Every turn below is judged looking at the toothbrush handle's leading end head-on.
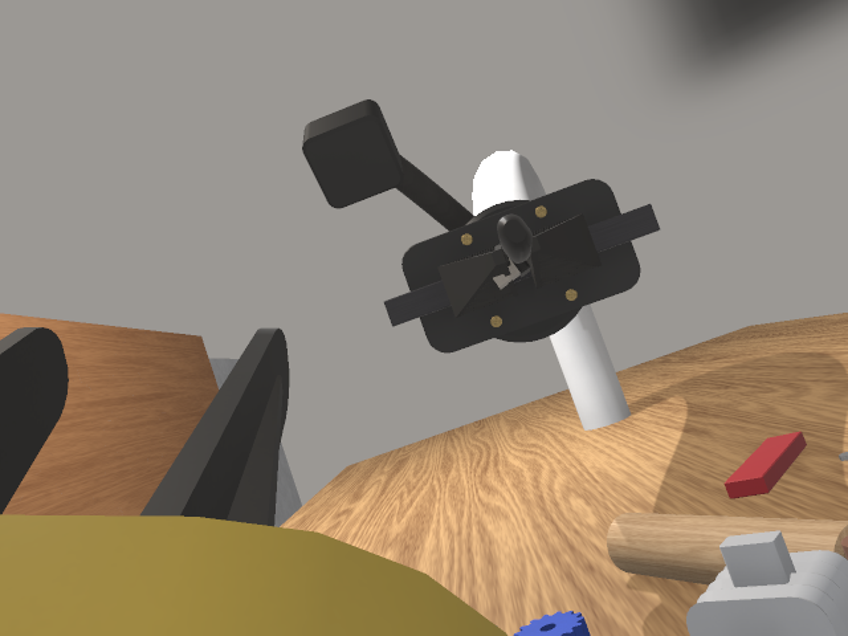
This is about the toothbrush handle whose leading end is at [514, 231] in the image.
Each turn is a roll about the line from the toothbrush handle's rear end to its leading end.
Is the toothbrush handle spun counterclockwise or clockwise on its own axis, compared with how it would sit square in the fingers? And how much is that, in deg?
17.1° counterclockwise
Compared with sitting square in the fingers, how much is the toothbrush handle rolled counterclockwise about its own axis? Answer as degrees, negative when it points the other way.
17.1
